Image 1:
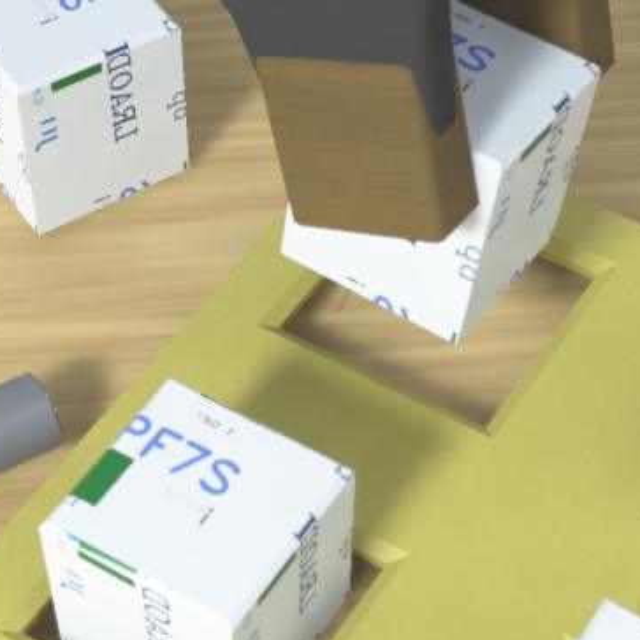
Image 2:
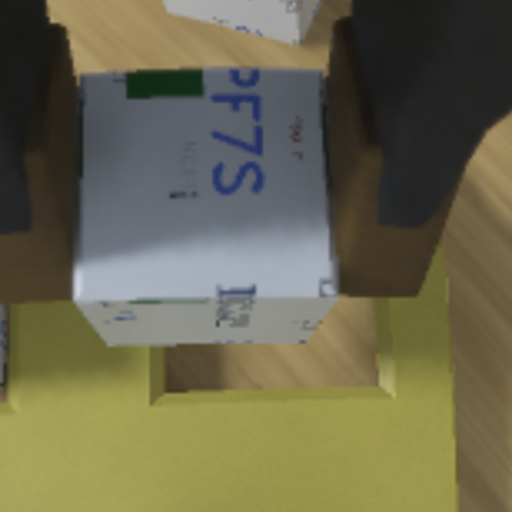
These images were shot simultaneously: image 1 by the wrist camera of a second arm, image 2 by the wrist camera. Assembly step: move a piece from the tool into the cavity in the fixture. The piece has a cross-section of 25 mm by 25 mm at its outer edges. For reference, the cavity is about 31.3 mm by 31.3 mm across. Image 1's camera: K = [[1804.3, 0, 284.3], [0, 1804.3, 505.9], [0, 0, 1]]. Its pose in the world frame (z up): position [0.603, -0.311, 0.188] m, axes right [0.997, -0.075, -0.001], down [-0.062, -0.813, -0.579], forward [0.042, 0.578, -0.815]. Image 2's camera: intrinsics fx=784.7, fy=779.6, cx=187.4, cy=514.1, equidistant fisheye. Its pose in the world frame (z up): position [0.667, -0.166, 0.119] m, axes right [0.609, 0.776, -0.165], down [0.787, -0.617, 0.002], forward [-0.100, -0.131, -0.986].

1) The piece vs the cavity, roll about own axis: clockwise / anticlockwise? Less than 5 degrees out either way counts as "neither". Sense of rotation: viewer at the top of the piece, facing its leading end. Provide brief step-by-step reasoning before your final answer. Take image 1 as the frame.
Across its leading end, its midline runs from (338,209) to (498,291)
Matched to the cavity, that would run from (338,210) to (499,290)
So it's rolled about 1° clockwise
Final answer: neither
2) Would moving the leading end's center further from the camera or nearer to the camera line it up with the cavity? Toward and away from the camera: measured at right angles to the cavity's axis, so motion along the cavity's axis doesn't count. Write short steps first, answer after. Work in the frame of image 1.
Image 1: leading end at (417,249), cavity at (440,293)
Image 2: leading end at (205,251), cavity at (266,283)
Let g be the gap along the axis, d the offset away from image 1's camera, and s the offset to the right in image 1
s ≈ -3.4 mm
In image 1 it looks 5.2 mm out along the axis: 0.67 g + 0.74 d + 0.01 s = 5.2
In image 2 it looks -6.8 mm across the axis (right is positive): 0.96 d + 0.27 s = -6.8
Solving: g = 14.6 mm, d = -6.1 mm
Final answer: Further
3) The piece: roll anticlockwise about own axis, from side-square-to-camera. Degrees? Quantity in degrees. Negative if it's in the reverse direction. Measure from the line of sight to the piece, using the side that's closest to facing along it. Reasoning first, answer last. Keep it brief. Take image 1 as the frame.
Across its leading end, its midline runs from (338,209) to (498,291)
Square to the camera, that would run from (326,229) to (509,269)
So it's rolled about 22° clockwise
Final answer: -22
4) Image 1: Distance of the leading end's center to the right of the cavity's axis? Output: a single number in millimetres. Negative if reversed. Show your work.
Leading end at (417,249), cavity at (440,293)
Gap along the axis ≈ 14.4 mm
Pushed straight in, it lands at (411,325)
Its miss has a component of 25.9 px to the left
Scale that way ≈ 7.57 px/mm
Offset = 25.9 / 7.57 = 3.4 mm
Final answer: -3.4
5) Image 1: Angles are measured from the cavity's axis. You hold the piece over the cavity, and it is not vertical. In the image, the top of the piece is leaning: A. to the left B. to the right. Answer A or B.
B
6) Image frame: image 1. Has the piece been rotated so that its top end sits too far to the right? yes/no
yes
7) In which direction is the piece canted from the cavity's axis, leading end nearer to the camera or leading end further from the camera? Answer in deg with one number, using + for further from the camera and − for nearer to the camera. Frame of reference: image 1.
-6
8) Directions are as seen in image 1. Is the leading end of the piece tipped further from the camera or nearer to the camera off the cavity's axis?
Nearer
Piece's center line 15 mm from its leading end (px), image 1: (439,154)
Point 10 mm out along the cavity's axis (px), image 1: (445,241)
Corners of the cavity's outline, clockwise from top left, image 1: (398,178), (598,267), (486,421), (278,320)
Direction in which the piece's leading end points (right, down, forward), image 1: [-0.11, 0.65, 0.76]
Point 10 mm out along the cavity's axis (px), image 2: (261,261)
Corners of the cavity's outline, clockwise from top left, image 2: (159,194), (366,182), (380,384), (162,391)
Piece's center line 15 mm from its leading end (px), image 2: (204,214)
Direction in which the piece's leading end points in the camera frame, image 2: [0.03, -0.05, 1.00]
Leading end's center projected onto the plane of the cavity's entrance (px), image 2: (219,282)
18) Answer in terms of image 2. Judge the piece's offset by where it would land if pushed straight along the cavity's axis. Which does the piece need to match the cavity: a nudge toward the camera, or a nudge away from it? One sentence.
It needs a nudge toward the camera.
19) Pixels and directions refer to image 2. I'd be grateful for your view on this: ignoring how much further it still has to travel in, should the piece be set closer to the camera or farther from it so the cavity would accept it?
closer
